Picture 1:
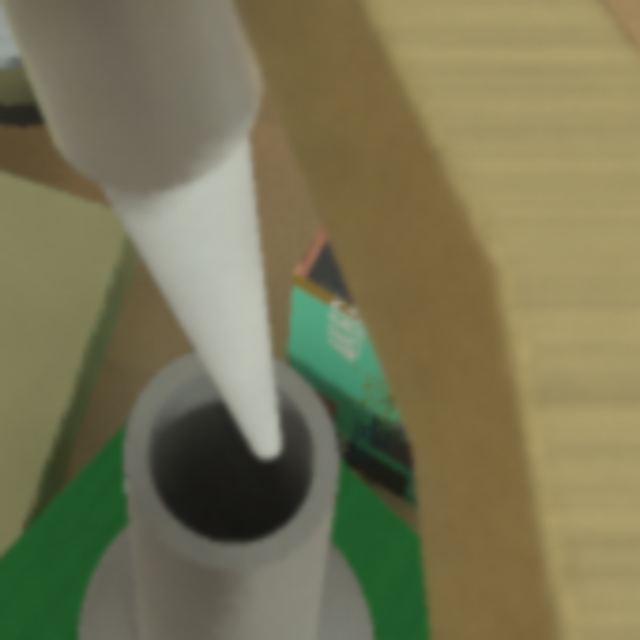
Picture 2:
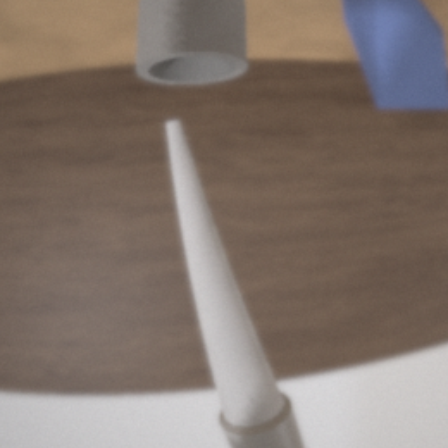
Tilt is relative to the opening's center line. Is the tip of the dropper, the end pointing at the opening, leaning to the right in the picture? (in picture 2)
No
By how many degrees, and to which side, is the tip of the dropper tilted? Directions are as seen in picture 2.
10.0° to the left
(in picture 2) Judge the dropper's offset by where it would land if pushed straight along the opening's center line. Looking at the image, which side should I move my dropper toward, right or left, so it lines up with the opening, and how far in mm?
Right, 3.1 mm
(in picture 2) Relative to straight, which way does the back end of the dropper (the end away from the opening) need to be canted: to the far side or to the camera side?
Camera side
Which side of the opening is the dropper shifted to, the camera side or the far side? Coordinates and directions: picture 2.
The camera side, 1.1 mm.
